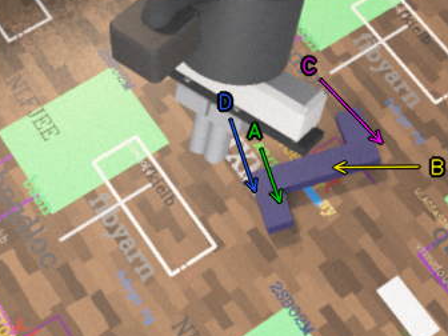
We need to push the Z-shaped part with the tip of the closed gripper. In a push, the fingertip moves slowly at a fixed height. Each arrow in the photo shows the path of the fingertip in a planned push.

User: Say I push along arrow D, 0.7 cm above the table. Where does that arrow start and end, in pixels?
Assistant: From (230, 119) to (254, 190)

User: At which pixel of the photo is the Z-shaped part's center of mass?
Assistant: (315, 169)

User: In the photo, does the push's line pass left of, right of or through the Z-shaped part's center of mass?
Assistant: Left of it

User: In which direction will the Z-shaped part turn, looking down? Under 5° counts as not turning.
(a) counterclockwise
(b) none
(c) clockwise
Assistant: a
